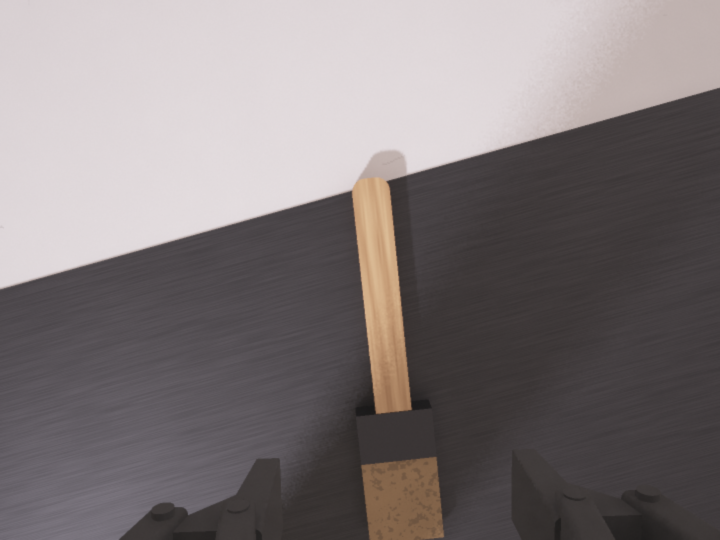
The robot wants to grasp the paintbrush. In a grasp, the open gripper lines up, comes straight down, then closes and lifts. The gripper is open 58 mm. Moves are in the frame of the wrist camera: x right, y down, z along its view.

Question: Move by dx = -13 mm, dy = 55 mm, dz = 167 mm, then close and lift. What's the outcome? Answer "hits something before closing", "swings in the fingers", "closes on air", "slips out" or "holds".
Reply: hits something before closing
